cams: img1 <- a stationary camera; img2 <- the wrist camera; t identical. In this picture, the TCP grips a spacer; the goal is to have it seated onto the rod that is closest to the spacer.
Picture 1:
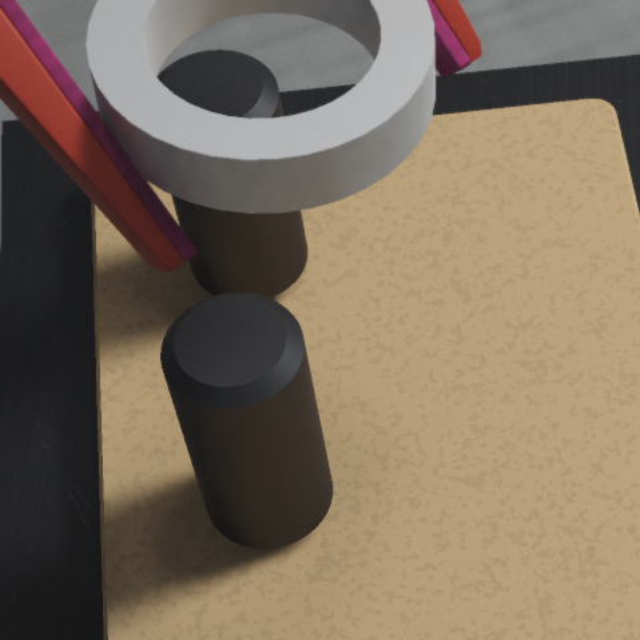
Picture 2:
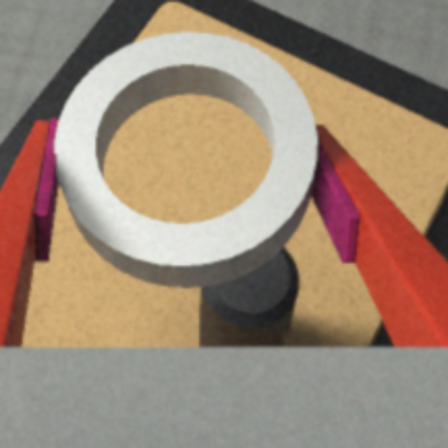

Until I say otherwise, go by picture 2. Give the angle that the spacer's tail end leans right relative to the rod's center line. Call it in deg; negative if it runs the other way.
-4
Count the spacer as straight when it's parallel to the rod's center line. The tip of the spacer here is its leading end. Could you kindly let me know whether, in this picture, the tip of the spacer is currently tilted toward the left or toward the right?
The tip is tilted toward the right.
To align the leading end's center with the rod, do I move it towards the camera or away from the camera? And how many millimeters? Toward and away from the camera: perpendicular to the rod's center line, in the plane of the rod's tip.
0 mm
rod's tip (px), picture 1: (230, 340)
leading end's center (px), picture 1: (269, 91)
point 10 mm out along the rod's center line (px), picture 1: (218, 294)
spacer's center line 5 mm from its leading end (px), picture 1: (265, 58)
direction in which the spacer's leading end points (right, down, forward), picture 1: [-0.10, 0.59, 0.80]
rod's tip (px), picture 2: (250, 274)
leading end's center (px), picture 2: (188, 167)
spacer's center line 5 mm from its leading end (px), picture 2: (185, 152)
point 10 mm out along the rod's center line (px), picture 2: (253, 253)
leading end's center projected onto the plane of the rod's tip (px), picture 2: (188, 268)
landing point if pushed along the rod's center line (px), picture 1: (309, 300)
